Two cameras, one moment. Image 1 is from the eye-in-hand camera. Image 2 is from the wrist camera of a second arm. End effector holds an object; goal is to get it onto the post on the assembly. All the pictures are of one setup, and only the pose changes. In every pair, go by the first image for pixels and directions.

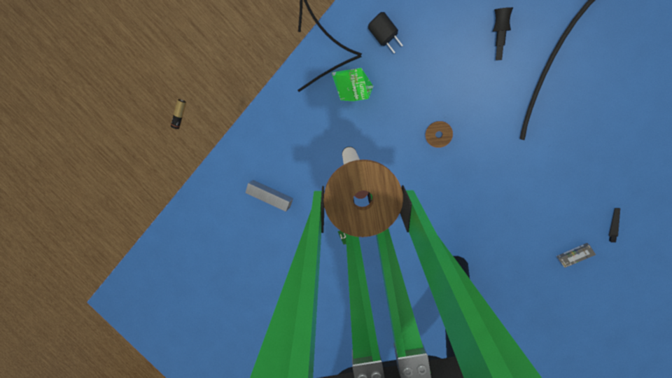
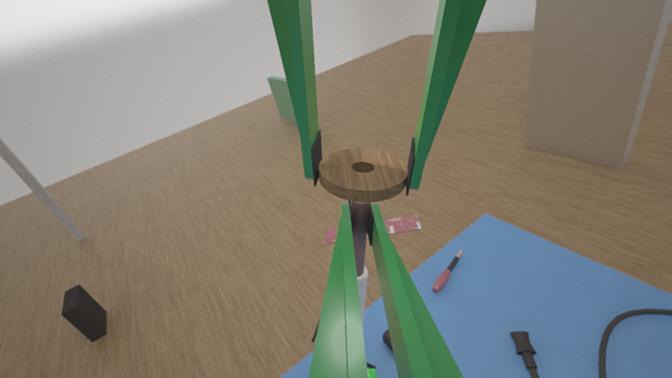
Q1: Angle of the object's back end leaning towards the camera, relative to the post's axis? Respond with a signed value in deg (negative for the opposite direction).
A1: 0.0
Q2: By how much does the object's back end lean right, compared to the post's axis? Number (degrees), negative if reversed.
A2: 0.0
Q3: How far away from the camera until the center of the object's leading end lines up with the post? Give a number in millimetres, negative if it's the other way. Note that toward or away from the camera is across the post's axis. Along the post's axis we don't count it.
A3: 0
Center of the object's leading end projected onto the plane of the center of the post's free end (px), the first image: [360, 191]

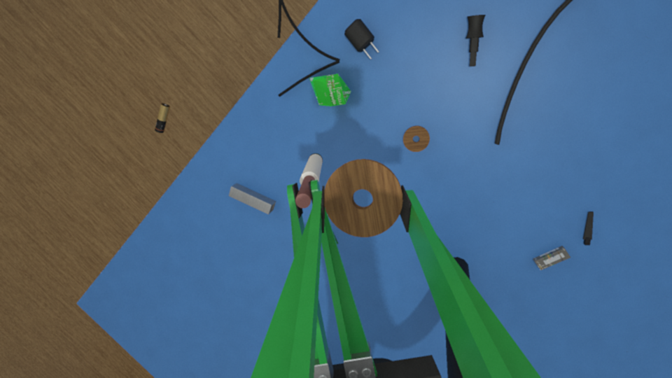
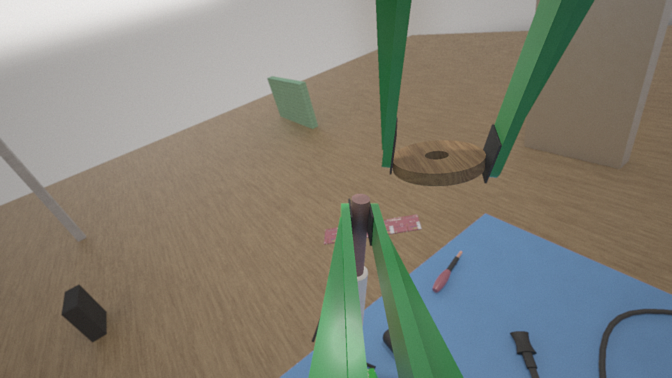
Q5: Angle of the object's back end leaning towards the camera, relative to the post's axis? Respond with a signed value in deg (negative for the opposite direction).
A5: 4.1
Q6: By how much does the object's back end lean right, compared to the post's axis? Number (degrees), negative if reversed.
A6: -10.4
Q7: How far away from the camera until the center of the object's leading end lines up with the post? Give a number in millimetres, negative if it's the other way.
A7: 8
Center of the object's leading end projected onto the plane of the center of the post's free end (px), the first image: [360, 188]

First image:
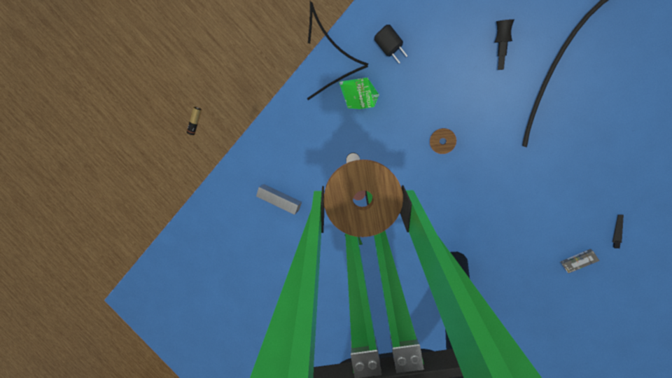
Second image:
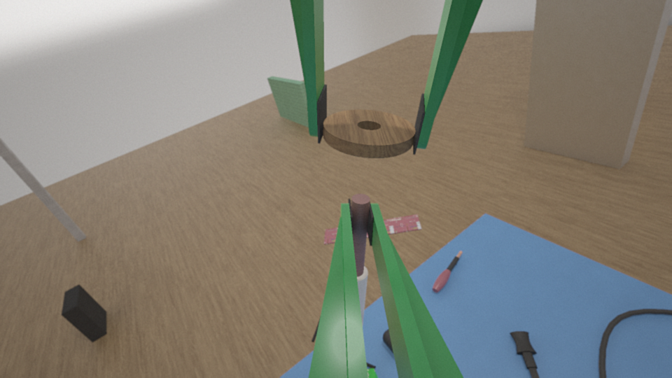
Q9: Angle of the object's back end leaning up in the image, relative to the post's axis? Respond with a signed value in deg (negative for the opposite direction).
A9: -1.0
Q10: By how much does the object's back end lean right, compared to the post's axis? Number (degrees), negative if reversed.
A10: 2.0
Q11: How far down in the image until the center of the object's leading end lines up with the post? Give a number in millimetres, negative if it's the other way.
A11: 5
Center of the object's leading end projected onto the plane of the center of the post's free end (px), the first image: [359, 184]
